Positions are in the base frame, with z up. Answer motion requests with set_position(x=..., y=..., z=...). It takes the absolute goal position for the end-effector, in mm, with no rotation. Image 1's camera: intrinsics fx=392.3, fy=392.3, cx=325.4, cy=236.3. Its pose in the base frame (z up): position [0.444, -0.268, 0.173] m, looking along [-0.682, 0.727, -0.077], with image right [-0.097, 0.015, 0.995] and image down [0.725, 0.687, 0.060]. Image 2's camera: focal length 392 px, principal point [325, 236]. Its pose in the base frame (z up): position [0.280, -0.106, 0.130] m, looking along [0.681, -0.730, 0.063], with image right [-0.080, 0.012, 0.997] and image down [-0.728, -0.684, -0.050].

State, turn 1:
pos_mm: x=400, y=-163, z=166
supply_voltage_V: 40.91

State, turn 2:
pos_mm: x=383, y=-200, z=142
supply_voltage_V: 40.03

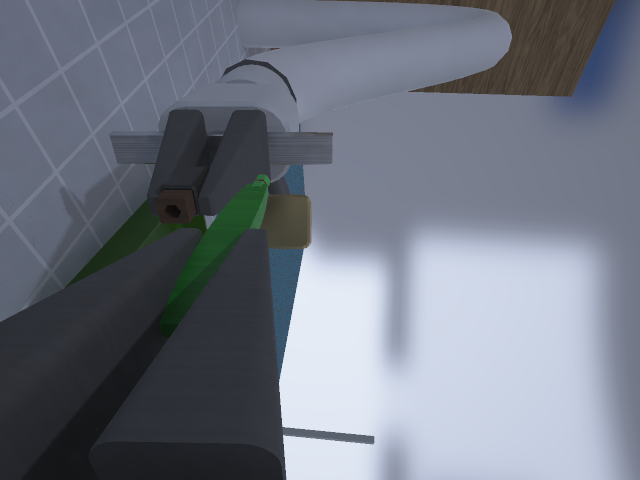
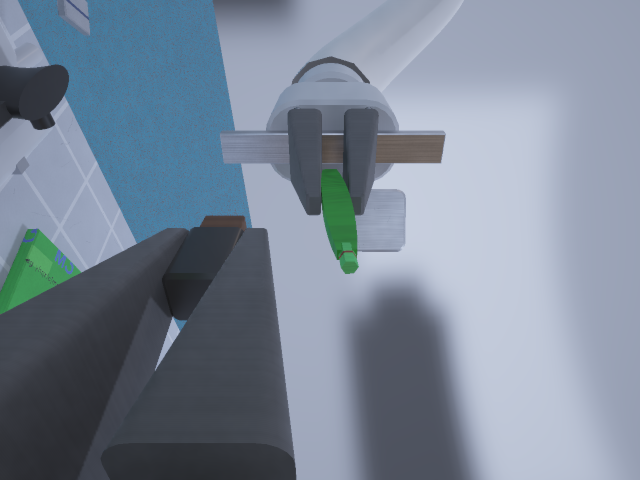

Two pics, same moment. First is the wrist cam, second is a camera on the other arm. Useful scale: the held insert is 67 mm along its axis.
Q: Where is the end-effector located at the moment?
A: x=383, y=-200, z=142
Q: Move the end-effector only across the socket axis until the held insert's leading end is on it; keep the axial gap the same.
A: set_position(x=389, y=-189, z=110)
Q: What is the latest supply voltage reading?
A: 40.03 V
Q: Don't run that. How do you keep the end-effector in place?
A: set_position(x=383, y=-200, z=142)
